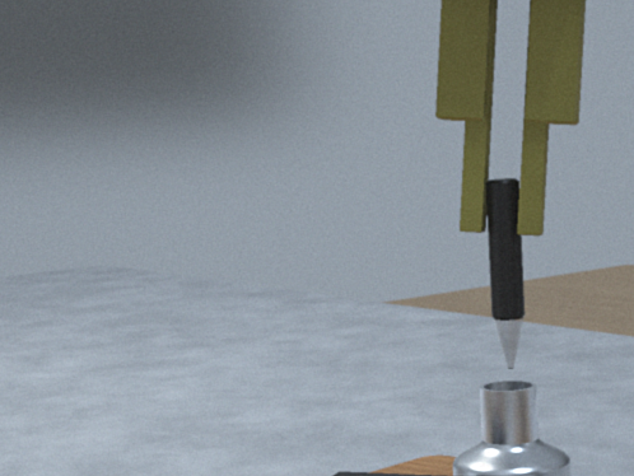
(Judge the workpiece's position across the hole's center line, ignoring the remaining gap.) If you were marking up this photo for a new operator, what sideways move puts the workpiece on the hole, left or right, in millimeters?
Left, 1.4 mm
